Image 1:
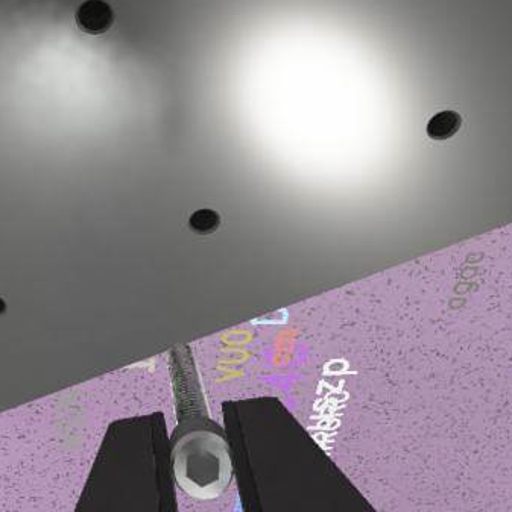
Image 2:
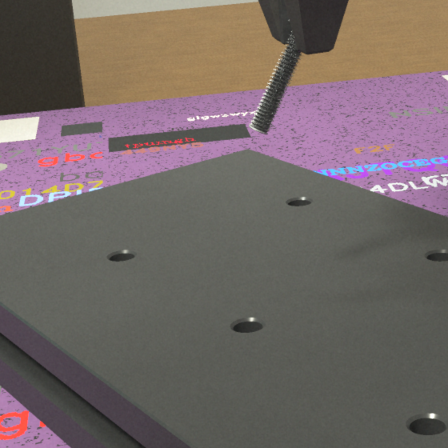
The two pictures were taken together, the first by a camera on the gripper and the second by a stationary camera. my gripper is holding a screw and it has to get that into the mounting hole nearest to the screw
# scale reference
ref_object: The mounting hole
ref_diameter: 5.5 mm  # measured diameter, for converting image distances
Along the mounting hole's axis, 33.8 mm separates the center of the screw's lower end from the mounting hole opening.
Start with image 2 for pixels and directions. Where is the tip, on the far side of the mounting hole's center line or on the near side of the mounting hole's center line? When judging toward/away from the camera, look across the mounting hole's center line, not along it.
Far side
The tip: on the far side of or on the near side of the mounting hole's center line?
Far side
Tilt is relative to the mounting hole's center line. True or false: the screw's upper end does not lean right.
false
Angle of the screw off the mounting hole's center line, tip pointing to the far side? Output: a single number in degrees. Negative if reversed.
-9
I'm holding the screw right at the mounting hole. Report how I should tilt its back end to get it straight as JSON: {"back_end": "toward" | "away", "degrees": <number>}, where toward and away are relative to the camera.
{"back_end": "toward", "degrees": 9}
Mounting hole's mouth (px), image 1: [204, 221]
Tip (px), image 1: [181, 357]
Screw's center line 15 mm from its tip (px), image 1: [193, 418]
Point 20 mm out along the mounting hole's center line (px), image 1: [227, 304]
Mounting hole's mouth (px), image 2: [247, 325]
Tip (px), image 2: [258, 130]
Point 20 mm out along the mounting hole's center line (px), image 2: [239, 223]
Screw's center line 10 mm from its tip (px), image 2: [280, 80]
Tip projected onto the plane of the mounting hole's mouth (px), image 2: [270, 299]
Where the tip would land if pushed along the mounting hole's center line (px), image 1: [154, 198]
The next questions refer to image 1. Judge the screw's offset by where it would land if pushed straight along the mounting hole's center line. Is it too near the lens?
Yes
